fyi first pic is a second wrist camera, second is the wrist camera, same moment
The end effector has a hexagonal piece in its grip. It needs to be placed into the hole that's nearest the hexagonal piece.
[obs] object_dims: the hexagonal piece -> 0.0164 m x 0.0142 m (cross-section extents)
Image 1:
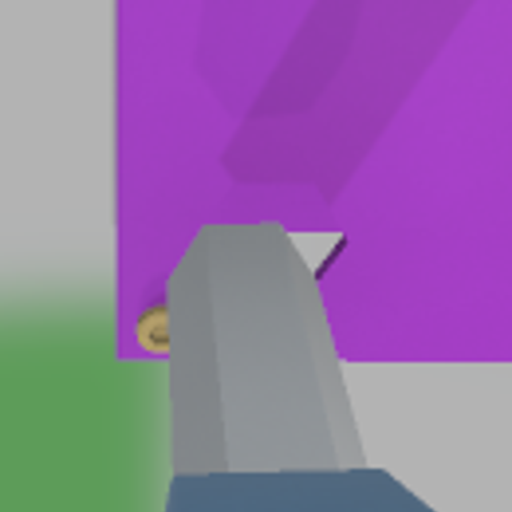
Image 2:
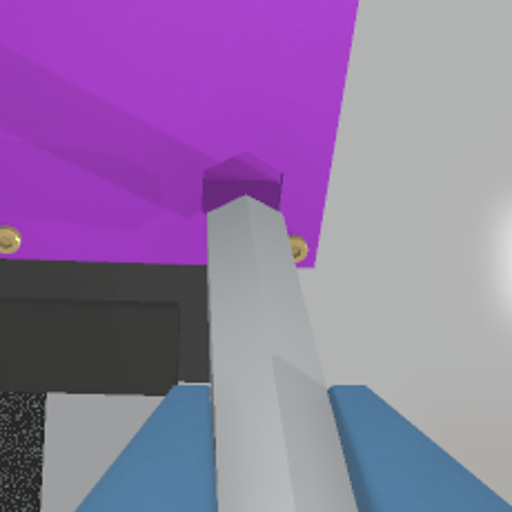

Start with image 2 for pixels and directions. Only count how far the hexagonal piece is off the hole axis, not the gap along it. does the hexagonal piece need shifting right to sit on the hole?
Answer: yes
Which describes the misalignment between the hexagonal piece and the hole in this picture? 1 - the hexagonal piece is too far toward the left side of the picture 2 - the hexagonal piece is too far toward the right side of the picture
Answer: 1
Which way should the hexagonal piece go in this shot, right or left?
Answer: It should go right.
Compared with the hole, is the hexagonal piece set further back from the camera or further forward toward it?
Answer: Further back
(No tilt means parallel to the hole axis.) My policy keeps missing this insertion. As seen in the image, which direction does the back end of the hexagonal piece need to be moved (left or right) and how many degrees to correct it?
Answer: Right, 2 degrees
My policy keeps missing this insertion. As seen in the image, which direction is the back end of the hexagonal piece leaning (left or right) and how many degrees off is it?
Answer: Left, 2 degrees
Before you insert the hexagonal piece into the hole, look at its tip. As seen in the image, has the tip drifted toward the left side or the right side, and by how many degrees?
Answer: The right side, 2 degrees
